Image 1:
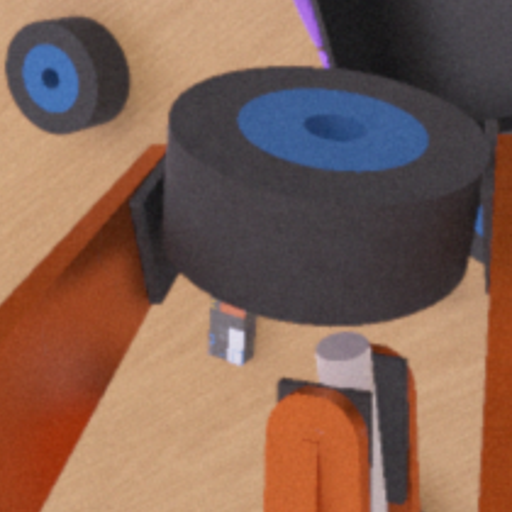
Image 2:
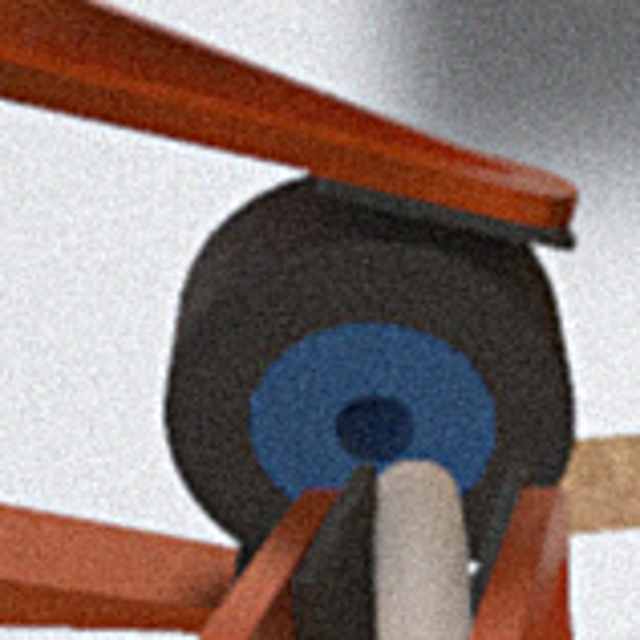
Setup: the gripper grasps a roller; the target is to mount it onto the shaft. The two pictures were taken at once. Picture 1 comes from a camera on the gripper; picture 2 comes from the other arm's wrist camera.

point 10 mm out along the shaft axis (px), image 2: (411, 466)
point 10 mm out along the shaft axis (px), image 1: (336, 295)
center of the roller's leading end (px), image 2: (375, 428)
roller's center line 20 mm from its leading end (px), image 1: (334, 128)
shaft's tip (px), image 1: (342, 346)
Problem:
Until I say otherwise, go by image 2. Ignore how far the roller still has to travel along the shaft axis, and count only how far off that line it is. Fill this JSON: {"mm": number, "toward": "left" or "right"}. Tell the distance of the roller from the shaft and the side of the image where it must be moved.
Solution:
{"mm": 3.7, "toward": "right"}
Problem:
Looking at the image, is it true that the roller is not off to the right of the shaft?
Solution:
Yes
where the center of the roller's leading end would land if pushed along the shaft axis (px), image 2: (379, 500)
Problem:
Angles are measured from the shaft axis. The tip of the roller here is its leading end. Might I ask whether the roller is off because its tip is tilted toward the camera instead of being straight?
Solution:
No
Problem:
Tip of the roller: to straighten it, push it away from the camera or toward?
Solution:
Toward
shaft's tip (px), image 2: (415, 500)
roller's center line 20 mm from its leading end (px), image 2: (373, 342)
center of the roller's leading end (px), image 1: (320, 241)
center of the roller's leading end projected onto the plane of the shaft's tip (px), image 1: (334, 358)
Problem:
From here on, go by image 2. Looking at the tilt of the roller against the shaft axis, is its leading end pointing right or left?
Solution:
left
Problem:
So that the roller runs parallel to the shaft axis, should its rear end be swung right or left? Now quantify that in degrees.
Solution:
left, 2°
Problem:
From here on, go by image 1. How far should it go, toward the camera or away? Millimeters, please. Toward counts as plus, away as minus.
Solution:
-3.4 mm
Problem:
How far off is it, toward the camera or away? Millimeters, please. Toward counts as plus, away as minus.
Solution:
+3.4 mm
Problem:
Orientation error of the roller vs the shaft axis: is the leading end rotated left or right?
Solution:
left
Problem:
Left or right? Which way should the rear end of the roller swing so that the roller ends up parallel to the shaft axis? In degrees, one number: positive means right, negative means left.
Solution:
-12
